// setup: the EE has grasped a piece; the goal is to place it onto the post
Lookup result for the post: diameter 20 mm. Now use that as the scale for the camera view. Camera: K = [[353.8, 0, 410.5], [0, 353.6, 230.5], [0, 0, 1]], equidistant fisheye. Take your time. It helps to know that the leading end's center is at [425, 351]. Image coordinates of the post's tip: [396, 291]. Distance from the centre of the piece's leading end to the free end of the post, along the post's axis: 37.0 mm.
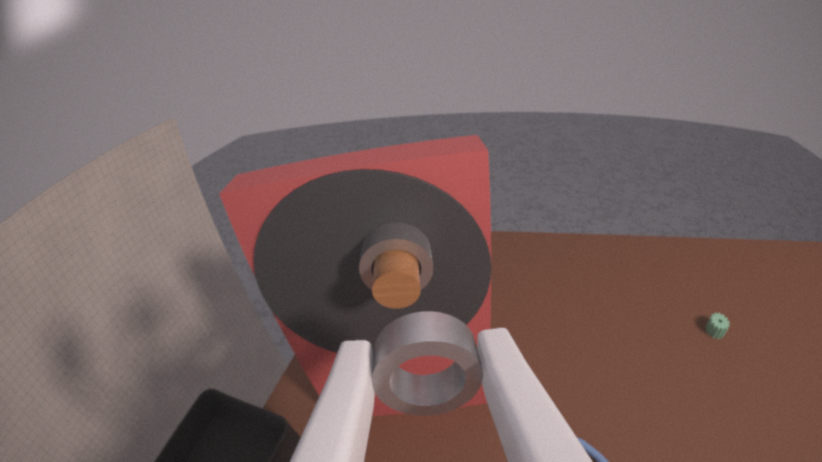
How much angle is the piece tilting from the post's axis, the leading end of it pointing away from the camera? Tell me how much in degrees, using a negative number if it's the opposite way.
9
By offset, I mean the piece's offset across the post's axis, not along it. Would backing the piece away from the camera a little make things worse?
No
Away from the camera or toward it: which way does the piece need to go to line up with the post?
away
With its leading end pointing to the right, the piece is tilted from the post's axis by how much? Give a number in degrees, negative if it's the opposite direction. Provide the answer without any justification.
0
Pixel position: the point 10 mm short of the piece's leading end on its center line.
[427, 372]
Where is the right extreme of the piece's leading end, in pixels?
[475, 348]
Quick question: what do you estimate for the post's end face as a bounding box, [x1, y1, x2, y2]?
[372, 272, 420, 308]
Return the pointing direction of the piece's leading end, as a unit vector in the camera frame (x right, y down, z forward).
[-0.02, -0.39, 0.92]
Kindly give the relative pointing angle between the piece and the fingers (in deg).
0°
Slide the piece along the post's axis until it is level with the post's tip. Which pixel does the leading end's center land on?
[419, 279]
